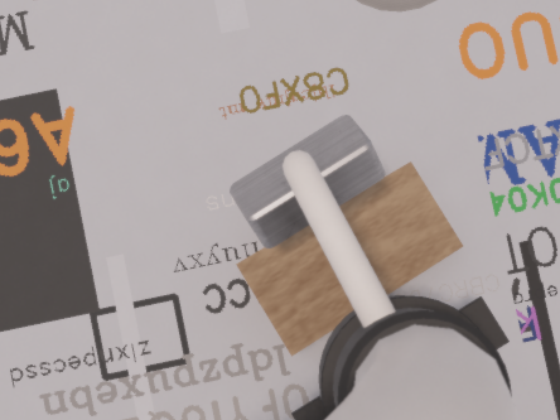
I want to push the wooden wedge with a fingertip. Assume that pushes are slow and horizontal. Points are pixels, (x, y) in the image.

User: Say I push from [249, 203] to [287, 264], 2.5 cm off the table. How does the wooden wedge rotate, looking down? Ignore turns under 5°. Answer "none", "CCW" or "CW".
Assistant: CCW
